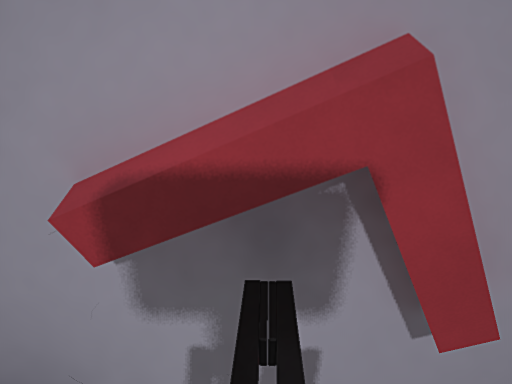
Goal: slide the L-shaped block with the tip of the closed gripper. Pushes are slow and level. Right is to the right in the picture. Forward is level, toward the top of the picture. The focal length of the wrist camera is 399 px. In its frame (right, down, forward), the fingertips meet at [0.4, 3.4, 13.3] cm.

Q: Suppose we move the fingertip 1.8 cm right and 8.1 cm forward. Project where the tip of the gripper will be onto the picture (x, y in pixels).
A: [359, 44]

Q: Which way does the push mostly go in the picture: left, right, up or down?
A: up

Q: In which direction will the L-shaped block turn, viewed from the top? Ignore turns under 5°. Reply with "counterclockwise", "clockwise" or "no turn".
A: clockwise

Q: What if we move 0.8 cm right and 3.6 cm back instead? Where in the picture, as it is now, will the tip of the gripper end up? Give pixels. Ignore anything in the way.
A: [287, 358]

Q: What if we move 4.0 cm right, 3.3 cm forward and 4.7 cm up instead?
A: [485, 377]
